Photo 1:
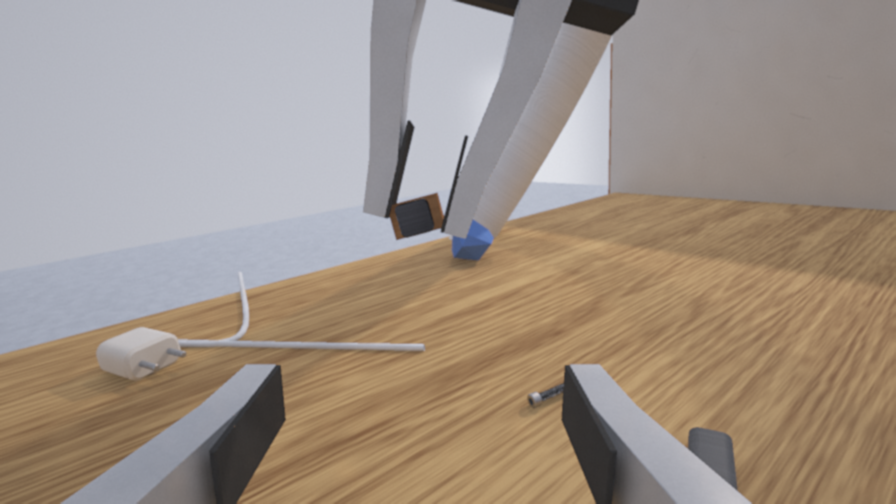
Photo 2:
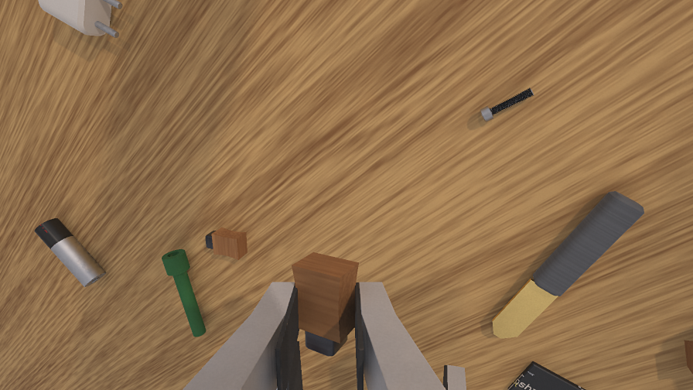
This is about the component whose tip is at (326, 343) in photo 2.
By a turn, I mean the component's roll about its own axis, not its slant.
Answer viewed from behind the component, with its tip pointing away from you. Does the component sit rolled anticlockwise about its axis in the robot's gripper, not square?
no
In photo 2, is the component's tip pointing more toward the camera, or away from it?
away
